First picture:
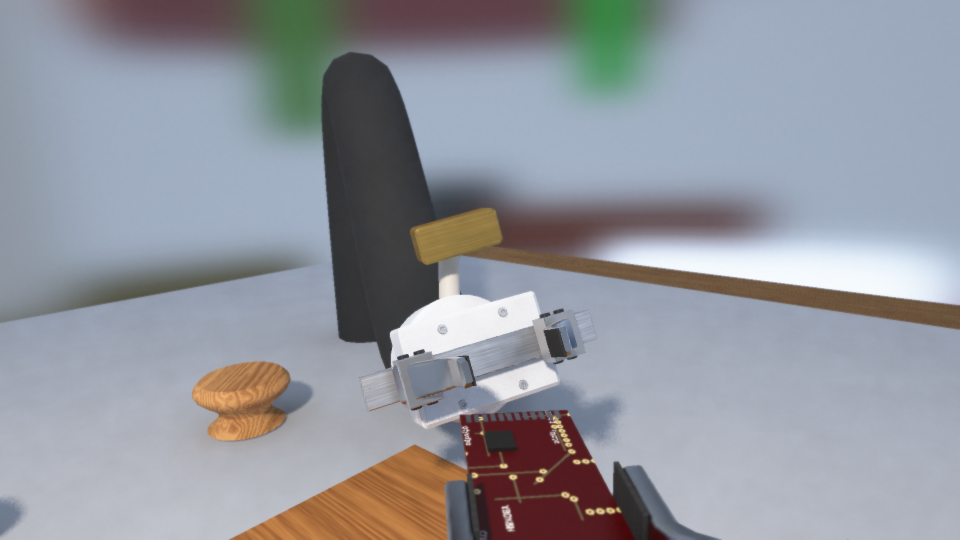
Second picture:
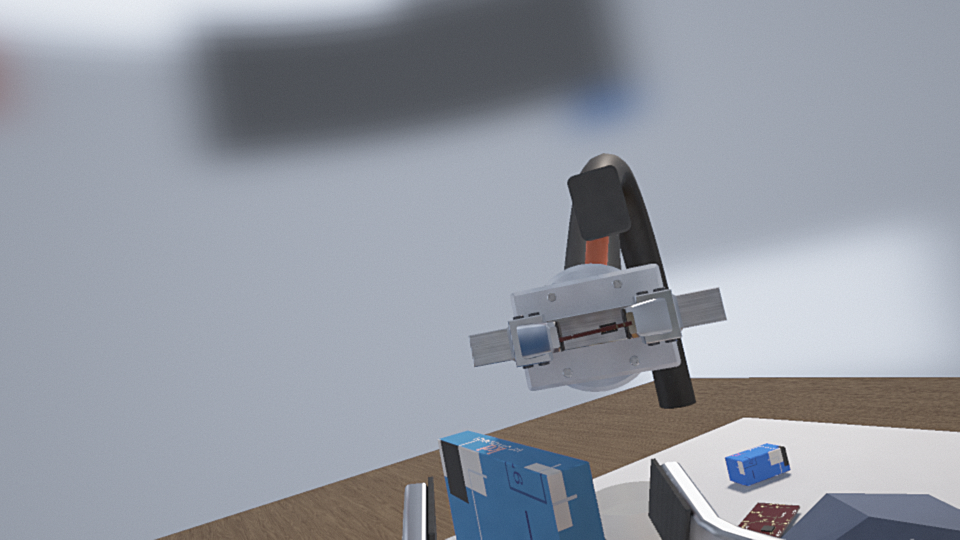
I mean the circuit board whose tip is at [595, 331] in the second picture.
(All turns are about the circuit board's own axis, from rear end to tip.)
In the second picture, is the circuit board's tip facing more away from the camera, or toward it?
toward

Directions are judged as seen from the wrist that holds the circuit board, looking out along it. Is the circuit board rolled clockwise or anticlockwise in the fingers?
clockwise
